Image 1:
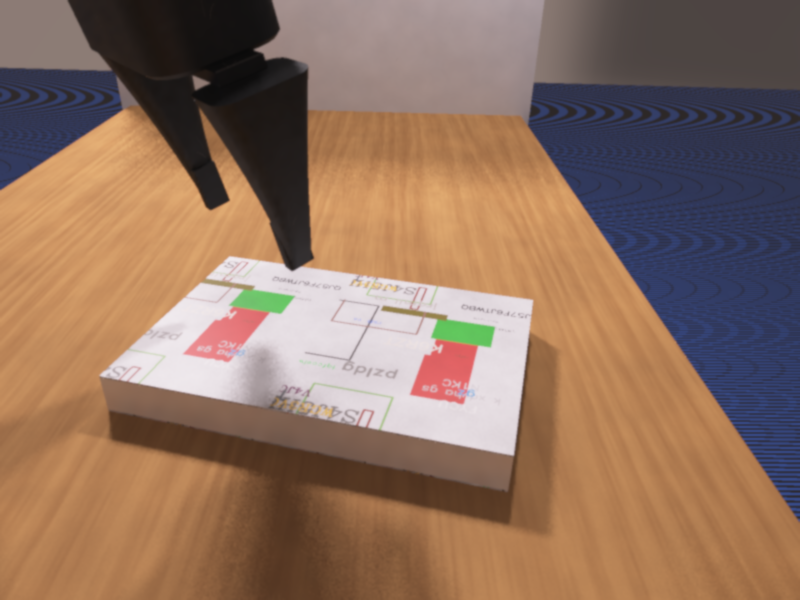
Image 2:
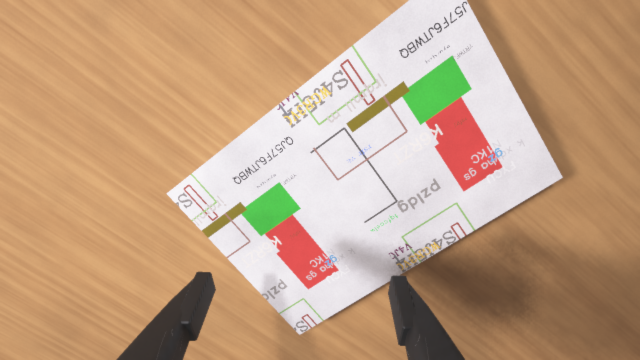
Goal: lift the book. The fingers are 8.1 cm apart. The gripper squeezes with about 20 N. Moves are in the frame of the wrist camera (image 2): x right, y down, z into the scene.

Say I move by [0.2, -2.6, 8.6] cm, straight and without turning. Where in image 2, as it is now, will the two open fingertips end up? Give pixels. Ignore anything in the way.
[256, 207] and [364, 209]

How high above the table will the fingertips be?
-1.1 cm

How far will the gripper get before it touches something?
About 5.7 cm

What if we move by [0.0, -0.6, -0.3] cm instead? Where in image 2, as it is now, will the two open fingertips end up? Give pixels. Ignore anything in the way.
[211, 269] and [390, 273]

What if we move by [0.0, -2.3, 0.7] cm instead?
[219, 229] and [385, 232]

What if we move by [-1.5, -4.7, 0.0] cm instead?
[181, 179] and [356, 181]

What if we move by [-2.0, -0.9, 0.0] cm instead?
[172, 261] and [346, 265]

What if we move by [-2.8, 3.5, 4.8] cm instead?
[195, 311] and [325, 314]

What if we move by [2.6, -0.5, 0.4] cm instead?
[271, 267] and [442, 271]
